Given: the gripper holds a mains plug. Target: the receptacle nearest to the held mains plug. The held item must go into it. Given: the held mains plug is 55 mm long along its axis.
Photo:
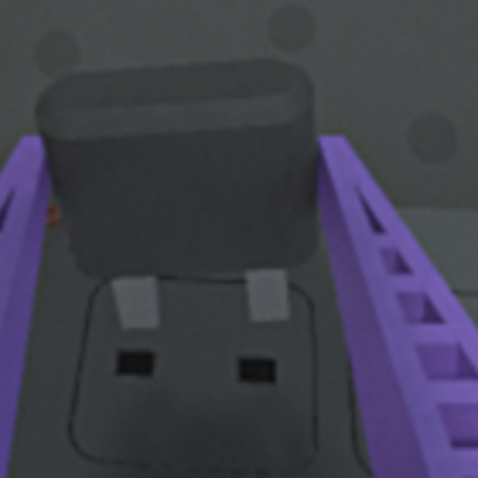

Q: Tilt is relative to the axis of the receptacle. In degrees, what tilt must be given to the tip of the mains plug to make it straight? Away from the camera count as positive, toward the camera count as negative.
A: +4°

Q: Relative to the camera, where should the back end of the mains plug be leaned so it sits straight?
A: Toward the camera

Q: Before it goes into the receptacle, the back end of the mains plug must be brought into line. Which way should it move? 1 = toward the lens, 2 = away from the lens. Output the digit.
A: 1

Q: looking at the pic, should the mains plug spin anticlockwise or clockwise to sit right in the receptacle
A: clockwise

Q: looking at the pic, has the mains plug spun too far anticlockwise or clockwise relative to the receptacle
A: anticlockwise

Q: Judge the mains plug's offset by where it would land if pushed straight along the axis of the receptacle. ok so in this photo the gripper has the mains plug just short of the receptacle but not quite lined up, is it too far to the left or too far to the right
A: too far to the right

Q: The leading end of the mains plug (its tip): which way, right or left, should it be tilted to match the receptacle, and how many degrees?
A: Left, 2°

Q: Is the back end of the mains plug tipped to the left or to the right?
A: left
